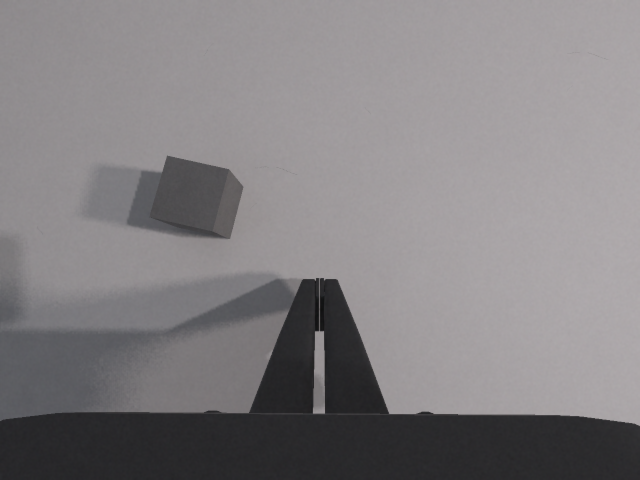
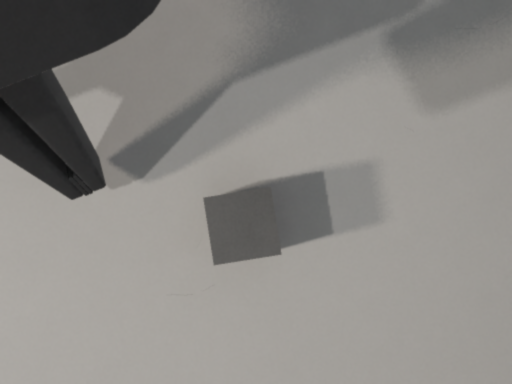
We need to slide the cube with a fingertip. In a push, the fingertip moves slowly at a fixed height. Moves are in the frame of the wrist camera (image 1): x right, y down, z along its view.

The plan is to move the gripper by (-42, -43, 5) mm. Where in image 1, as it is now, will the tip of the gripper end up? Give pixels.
(221, 191)

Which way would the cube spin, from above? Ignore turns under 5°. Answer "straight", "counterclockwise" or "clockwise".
counterclockwise

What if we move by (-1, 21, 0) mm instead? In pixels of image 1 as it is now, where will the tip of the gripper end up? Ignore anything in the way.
(317, 344)
